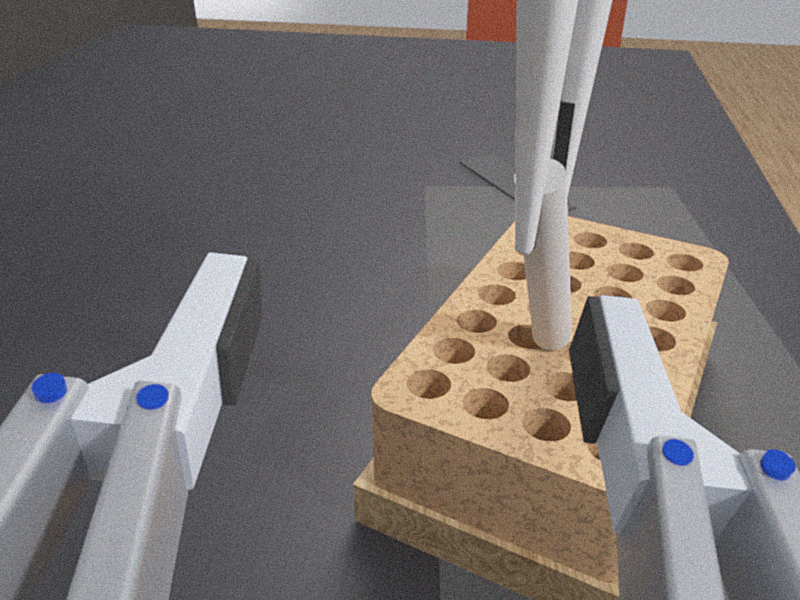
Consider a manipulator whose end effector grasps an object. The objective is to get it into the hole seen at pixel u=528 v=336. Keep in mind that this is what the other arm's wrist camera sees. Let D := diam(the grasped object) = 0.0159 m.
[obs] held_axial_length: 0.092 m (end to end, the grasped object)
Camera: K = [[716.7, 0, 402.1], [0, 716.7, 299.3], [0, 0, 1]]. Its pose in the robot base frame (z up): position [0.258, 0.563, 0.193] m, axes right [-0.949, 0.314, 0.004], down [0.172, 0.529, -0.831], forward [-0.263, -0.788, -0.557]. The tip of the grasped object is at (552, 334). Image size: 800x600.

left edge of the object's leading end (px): (534, 333)
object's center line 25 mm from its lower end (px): (549, 300)
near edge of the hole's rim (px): (526, 348)
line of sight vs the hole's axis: 54°
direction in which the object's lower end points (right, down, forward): [0.21, 0.58, 0.79]
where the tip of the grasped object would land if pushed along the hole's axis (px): (550, 343)
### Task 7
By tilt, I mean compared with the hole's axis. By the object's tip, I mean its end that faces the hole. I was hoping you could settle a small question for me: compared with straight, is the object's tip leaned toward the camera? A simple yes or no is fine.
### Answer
No
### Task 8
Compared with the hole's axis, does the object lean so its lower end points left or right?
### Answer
right
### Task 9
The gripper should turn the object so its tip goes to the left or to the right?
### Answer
So the tip goes to the left.
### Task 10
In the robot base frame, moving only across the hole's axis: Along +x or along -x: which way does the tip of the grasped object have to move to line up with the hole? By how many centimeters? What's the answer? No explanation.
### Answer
0.68 cm +x
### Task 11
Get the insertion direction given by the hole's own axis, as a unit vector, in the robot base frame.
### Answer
[0.00, 0.00, -1.00]
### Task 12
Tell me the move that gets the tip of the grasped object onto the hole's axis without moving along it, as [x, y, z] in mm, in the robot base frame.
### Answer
[6.8, -7.1, 0.0]
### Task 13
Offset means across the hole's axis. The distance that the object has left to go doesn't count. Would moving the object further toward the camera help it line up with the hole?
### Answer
No
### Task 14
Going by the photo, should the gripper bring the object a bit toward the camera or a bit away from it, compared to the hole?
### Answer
A bit away from the camera, 2.4 mm.
